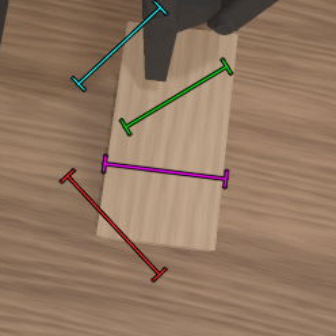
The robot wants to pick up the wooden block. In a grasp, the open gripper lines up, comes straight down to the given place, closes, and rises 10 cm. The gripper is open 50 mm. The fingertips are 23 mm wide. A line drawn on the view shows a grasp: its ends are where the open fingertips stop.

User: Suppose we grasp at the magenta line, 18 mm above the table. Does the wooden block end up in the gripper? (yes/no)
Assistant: yes
